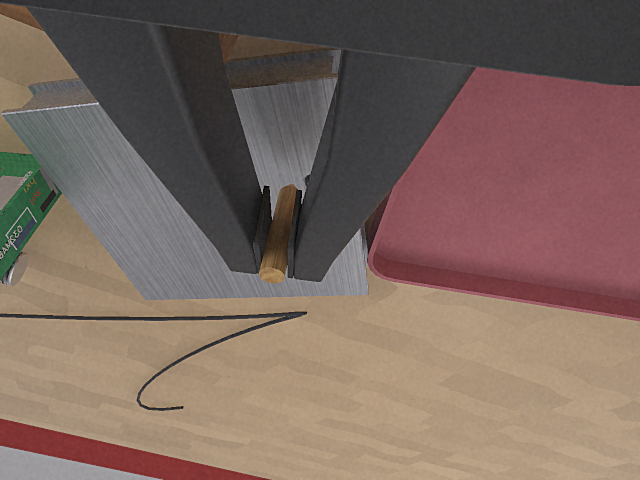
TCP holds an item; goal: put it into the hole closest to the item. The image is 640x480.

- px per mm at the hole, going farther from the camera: 2.0
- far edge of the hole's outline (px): [313, 191]
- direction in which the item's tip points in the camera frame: [0.10, -0.74, 0.66]
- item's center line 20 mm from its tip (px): [283, 224]
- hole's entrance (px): [314, 183]
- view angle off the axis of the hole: 40.9°
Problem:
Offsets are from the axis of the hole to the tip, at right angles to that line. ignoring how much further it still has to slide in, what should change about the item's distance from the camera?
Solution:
make it farther
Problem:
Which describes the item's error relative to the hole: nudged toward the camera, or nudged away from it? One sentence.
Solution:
It's nudged toward the camera.
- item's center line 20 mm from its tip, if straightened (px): [284, 224]
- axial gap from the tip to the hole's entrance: 7.5 mm
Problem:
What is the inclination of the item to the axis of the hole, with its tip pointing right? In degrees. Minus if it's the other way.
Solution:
1.2
